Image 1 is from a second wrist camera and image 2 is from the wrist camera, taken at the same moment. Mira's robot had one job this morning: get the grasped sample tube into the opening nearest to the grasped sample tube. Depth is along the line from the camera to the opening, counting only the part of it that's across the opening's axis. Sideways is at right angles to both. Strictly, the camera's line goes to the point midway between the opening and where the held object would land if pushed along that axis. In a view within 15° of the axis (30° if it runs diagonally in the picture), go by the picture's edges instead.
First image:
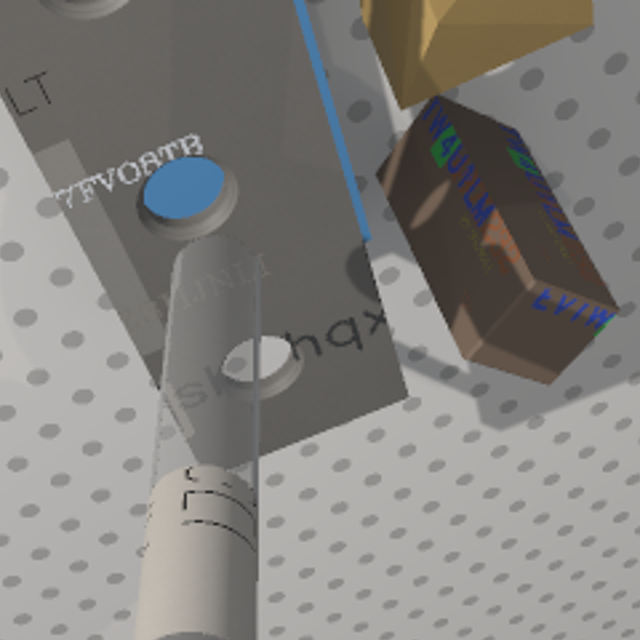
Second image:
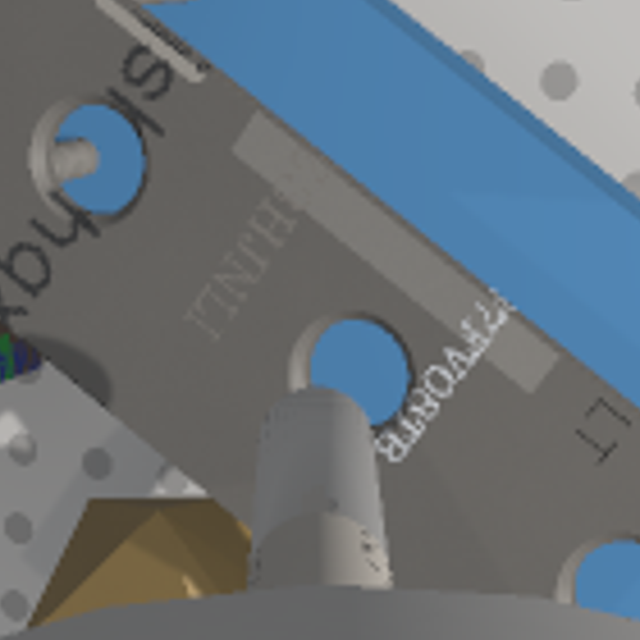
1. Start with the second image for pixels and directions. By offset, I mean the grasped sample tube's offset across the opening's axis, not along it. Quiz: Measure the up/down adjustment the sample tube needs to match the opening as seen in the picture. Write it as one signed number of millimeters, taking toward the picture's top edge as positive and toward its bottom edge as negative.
+4 mm

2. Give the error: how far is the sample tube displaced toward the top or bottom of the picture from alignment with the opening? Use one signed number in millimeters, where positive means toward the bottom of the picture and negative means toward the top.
+4 mm

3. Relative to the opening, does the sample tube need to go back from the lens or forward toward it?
Back from the lens, 1 mm.

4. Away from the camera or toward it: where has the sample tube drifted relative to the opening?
Toward it

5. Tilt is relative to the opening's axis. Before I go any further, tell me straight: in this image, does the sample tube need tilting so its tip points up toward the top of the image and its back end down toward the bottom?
No

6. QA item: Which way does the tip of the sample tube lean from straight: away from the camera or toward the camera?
The tip leans 17° away from the camera.
